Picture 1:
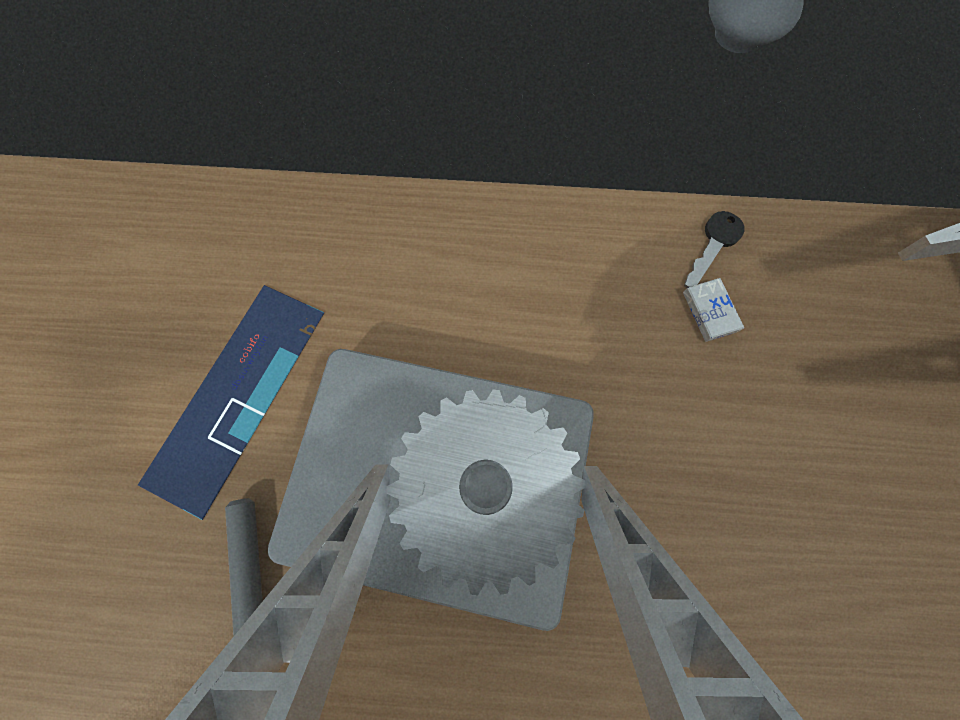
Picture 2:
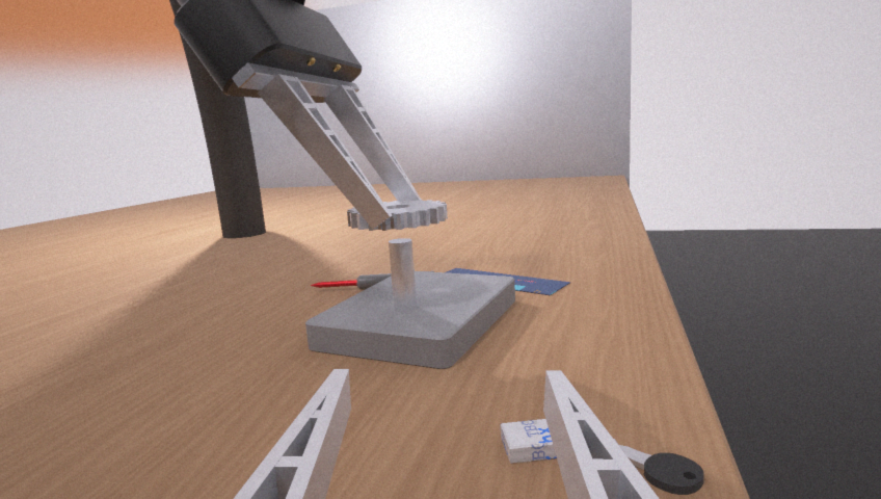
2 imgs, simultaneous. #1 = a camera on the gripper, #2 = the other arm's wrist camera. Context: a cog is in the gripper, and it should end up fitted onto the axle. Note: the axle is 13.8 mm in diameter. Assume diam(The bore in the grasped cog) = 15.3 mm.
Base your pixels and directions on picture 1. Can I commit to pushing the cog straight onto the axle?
Yes. It's lined up and straight, so slide it straight on.
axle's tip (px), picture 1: (486, 486)
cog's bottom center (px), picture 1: (485, 487)
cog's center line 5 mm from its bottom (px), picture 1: (485, 486)
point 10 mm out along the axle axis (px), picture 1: (486, 486)
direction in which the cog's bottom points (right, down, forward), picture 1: [0.01, 0.26, 0.96]
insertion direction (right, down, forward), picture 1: [0.01, 0.26, 0.96]
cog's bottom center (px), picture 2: (398, 221)
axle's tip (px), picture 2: (400, 240)
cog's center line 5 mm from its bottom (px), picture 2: (397, 212)
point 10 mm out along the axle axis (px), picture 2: (398, 223)
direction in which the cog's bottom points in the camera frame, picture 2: [0.06, 0.97, 0.21]
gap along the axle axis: 11 mm
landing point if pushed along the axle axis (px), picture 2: (399, 240)
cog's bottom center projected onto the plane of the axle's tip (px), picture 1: (485, 487)
